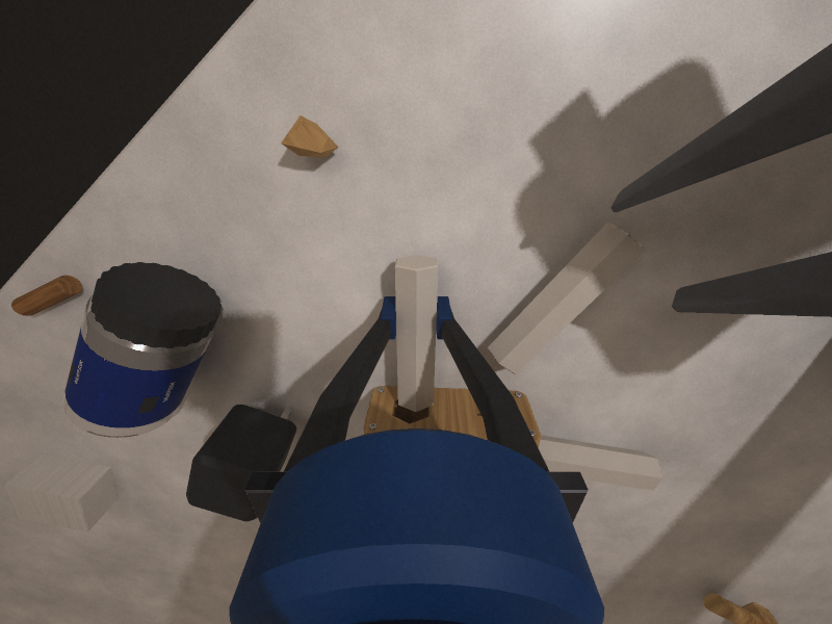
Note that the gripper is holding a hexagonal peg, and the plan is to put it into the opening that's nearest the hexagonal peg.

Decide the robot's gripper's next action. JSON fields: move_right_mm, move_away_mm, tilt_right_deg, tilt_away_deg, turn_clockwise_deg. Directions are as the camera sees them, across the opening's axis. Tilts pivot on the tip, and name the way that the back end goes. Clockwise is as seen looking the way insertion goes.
{"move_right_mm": -2.9, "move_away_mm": -7.2, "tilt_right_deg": 0, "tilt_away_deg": 0, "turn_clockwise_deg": 3}
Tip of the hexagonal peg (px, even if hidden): (415, 398)
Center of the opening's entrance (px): (411, 408)
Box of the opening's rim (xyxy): [392, 395, 429, 422]
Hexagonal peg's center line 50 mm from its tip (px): (416, 326)
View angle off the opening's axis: 48 degrees
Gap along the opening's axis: 1.1 mm
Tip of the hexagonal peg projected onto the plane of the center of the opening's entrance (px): (415, 400)
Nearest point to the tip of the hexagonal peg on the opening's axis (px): (411, 407)
